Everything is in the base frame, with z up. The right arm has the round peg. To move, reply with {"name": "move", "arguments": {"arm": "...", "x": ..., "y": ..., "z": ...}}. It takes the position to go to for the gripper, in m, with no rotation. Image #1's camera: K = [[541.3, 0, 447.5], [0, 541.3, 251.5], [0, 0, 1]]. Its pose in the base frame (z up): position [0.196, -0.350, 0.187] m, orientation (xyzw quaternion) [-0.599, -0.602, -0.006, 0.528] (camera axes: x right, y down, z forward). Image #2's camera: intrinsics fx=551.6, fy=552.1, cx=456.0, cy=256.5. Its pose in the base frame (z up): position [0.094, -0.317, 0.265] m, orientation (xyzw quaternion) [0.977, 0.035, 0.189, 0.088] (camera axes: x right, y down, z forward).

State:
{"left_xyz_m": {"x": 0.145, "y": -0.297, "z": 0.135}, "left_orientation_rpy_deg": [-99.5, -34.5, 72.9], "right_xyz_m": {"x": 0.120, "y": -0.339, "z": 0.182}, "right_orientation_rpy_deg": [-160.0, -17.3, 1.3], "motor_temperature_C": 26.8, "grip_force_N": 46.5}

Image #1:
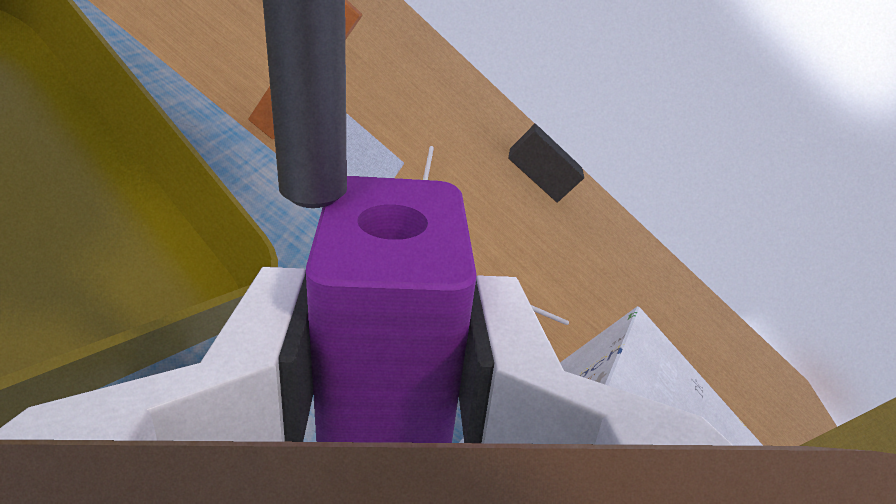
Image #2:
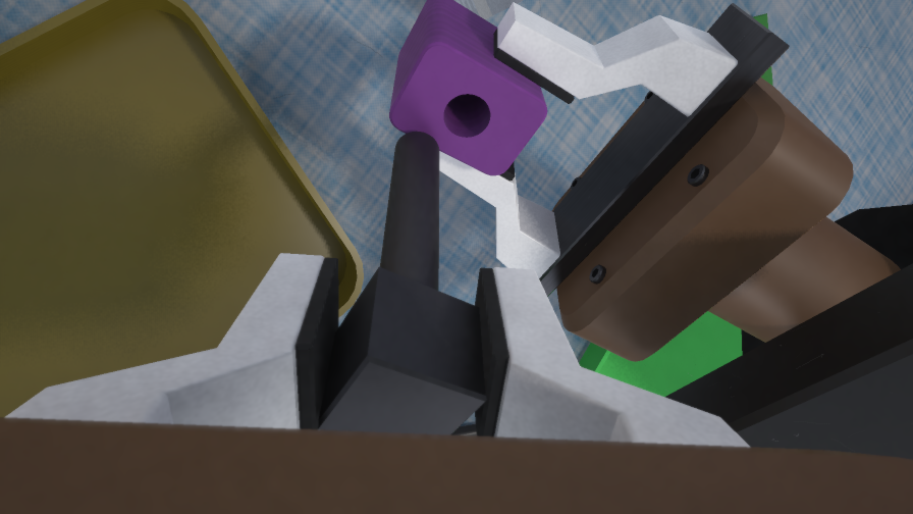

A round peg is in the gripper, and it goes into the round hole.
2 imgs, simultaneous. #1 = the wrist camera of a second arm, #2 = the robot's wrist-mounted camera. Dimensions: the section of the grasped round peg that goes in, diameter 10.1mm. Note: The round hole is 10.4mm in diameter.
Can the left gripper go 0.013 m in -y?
{"name": "move", "arguments": {"arm": "left", "x": 0.145, "y": -0.310, "z": 0.135}}
